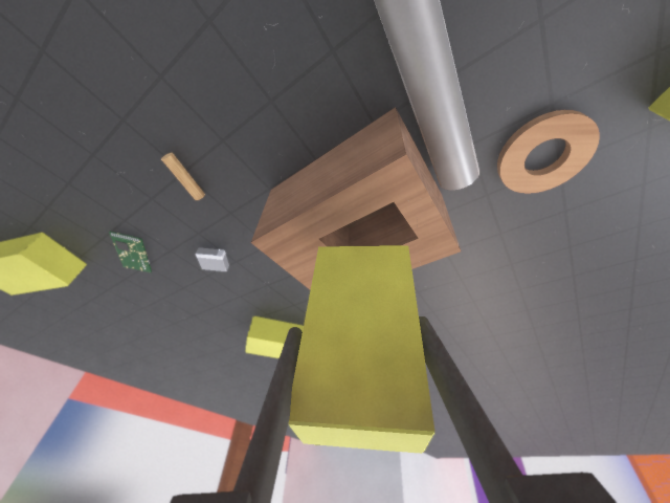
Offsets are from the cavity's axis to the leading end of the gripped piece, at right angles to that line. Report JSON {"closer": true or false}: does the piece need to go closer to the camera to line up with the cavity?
{"closer": true}
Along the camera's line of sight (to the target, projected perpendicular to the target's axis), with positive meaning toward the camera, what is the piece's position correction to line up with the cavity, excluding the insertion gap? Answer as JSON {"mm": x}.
{"mm": 4.0}
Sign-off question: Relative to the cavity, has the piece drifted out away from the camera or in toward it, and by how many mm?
Out away from the camera, 4.0 mm
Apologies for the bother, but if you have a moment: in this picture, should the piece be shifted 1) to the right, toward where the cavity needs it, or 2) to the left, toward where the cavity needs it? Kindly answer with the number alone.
1
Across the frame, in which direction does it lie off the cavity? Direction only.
left
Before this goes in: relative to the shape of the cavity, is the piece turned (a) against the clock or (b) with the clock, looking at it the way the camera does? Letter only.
b
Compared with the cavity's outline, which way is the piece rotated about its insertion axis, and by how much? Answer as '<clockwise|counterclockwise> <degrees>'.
clockwise 30
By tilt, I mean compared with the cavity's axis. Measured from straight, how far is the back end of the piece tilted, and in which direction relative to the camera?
2°, toward the camera
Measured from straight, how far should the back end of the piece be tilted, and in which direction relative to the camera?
2°, away from the camera
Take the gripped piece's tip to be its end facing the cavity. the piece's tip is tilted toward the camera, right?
no
